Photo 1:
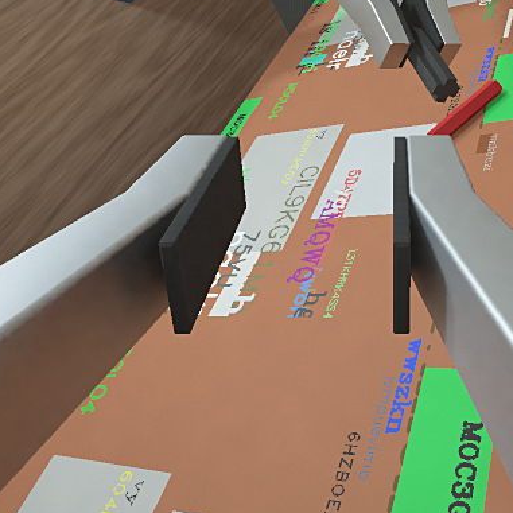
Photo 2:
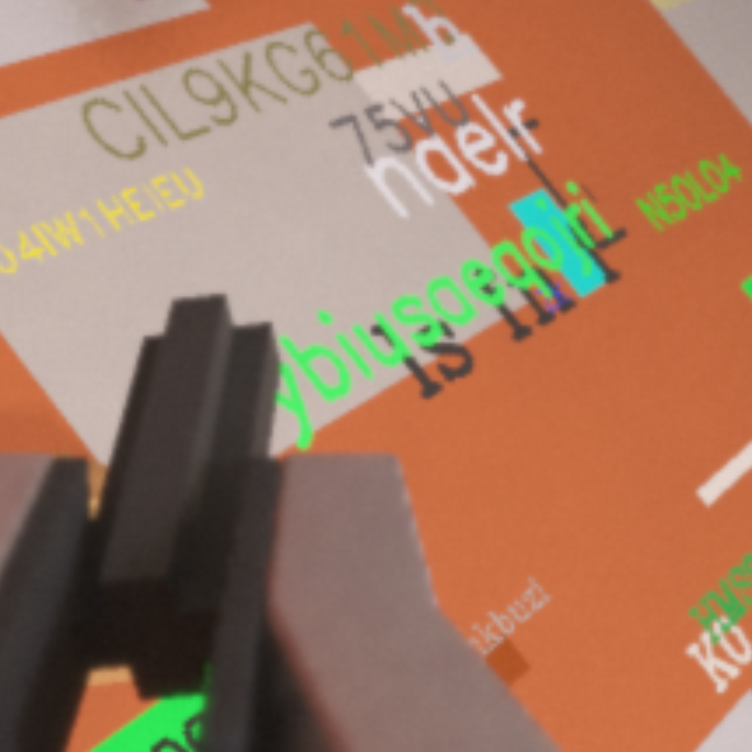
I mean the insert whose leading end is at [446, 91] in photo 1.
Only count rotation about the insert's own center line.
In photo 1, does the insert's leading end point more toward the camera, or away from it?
Toward

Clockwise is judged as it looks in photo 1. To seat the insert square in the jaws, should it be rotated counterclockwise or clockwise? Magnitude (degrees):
8.9 degrees counterclockwise
